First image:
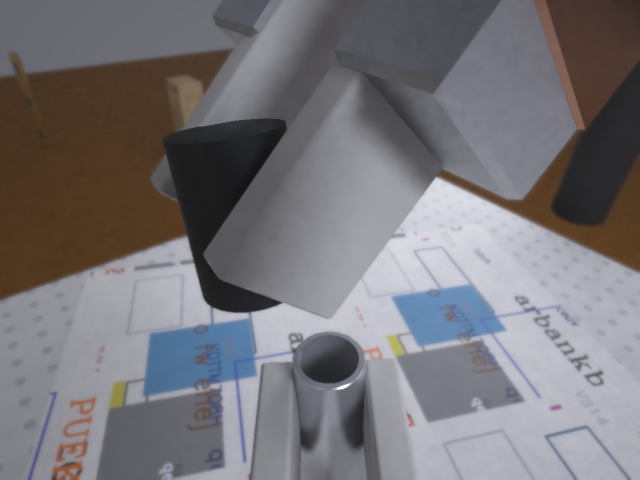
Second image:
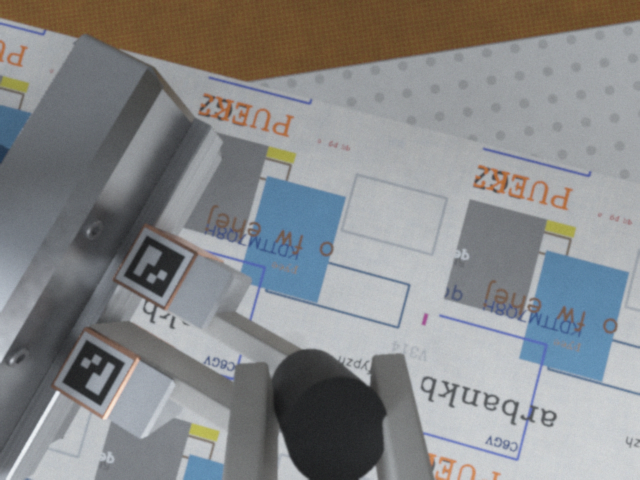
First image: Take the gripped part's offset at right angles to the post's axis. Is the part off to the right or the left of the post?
It's off to the left.
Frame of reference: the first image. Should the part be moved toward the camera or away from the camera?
toward the camera
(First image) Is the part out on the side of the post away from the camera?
Yes
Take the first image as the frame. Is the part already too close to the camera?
No
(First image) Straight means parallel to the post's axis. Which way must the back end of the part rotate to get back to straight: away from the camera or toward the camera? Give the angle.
Toward the camera, 12°
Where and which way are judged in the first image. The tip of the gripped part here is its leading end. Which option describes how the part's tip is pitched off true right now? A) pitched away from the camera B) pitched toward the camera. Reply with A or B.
B
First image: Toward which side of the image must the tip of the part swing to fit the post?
Left
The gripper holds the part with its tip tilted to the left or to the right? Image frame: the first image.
The tip is tilted to the right.
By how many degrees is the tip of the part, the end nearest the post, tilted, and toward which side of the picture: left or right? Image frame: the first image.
2° to the right
